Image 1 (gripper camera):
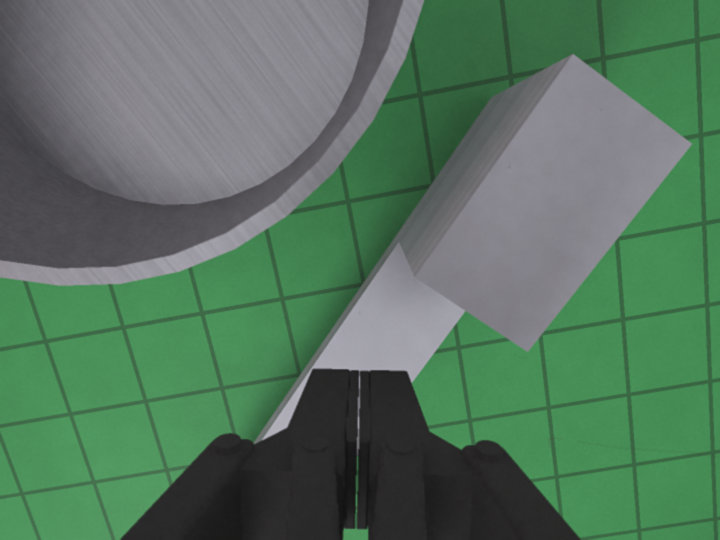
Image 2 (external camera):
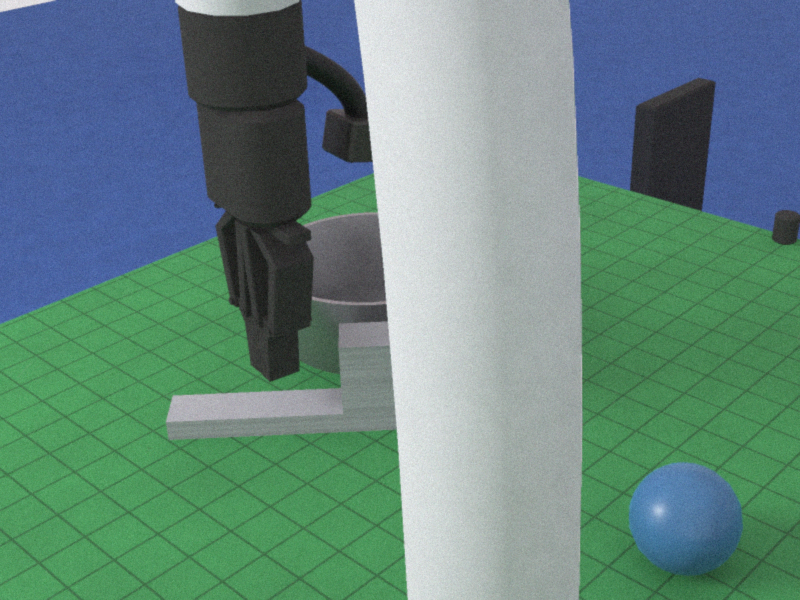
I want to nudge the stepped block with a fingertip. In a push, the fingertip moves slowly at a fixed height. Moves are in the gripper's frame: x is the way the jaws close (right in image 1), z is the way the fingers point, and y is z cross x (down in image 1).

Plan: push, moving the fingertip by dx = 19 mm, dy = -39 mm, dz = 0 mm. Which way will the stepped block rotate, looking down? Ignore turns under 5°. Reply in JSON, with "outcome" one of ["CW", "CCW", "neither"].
{"outcome": "neither"}
